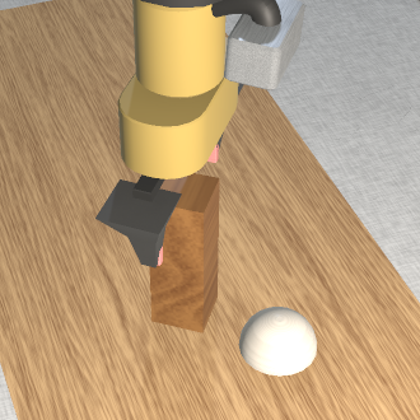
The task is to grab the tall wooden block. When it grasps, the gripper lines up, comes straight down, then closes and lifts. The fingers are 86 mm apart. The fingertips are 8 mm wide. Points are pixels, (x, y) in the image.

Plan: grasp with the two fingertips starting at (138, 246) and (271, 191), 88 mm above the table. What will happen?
It slips out as the fingers close.
